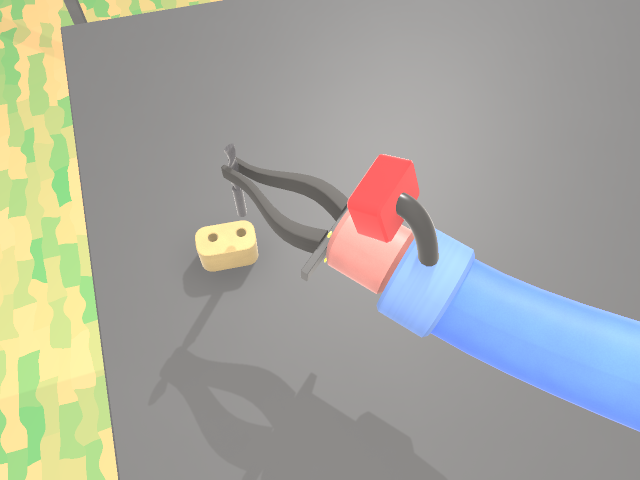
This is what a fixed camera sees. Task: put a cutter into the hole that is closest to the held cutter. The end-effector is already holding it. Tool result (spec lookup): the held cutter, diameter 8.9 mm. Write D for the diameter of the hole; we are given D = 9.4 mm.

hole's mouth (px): [241, 232]
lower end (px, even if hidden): [242, 213]
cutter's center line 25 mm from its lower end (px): [239, 199]
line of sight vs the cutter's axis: 29 deg
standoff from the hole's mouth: 29 mm
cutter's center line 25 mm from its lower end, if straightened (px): [239, 198]
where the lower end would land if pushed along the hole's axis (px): [244, 228]
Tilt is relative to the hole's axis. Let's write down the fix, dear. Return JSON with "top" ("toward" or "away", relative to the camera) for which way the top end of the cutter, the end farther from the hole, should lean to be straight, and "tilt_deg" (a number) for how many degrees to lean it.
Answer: {"top": "away", "tilt_deg": 3}
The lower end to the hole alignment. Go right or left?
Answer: left
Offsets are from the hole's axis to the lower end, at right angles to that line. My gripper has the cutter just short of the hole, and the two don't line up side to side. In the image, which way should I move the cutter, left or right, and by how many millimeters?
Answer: Left, 4 mm
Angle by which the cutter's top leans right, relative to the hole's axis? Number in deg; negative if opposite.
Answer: -1
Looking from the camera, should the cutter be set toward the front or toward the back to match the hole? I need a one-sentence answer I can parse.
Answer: It should be set toward the front.
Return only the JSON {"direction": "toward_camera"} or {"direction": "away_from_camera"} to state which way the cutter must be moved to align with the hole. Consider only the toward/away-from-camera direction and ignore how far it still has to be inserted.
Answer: {"direction": "toward_camera"}
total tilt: 3 deg
